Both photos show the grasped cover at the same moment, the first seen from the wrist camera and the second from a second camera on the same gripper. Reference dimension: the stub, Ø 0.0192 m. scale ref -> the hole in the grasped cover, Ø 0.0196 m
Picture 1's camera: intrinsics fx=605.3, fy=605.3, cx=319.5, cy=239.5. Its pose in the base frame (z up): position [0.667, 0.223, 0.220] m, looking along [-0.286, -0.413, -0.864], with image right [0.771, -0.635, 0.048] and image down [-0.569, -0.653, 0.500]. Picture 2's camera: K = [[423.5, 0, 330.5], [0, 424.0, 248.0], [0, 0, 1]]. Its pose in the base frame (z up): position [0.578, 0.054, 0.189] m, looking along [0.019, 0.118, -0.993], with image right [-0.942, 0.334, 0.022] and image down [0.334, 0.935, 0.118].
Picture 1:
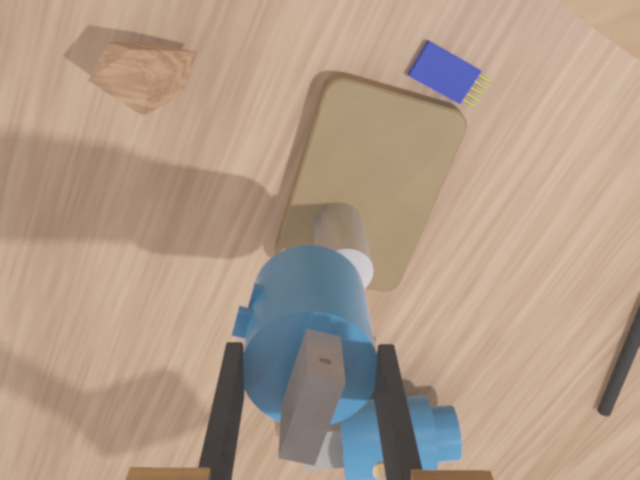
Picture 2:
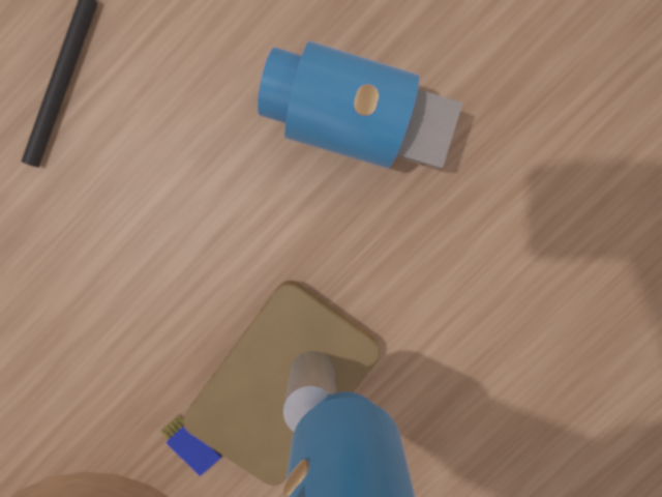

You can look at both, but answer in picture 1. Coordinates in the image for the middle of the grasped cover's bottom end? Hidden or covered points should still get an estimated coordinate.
(308, 279)
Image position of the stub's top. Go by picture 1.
(345, 272)
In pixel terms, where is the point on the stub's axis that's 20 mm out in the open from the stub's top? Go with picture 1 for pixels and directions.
(350, 307)
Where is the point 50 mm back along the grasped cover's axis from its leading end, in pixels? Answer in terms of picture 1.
(309, 364)
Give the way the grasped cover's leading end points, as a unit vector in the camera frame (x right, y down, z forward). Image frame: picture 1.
[-0.03, -0.39, 0.92]
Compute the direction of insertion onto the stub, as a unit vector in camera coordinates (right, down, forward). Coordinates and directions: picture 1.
[-0.05, -0.50, 0.86]
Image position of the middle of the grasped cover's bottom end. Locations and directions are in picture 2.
(345, 423)
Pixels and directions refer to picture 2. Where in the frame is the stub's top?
(310, 411)
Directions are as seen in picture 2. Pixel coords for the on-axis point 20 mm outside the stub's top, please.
(308, 444)
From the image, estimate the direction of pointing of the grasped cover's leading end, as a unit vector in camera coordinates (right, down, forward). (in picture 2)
[0.00, -0.24, 0.97]
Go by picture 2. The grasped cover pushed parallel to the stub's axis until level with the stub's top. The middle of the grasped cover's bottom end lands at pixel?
(345, 420)
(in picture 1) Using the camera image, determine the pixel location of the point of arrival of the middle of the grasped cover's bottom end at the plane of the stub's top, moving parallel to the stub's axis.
(308, 276)
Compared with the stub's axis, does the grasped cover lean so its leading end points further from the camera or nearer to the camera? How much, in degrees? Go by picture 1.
further, 7°
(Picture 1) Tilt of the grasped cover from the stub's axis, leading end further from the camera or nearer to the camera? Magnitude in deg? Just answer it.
further, 7°
